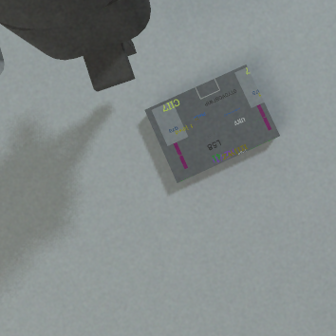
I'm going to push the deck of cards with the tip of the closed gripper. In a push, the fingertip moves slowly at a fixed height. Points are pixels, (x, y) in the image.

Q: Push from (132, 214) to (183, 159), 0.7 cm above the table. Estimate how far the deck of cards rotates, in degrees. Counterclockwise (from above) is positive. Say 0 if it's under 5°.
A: 0
